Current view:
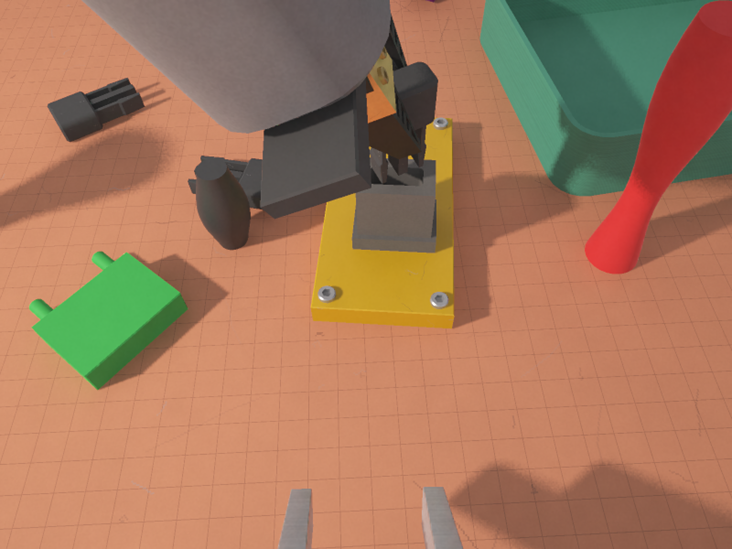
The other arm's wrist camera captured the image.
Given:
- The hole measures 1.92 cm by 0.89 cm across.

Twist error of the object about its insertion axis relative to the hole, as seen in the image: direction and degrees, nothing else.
counterclockwise 31°

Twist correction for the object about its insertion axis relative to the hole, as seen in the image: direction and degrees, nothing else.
clockwise 31°

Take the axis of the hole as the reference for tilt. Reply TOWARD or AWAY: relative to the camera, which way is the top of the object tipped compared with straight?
TOWARD

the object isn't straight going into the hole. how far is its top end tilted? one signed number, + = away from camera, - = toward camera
-9°

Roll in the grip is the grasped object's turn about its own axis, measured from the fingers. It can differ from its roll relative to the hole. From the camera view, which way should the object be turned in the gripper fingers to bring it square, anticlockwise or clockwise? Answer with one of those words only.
clockwise
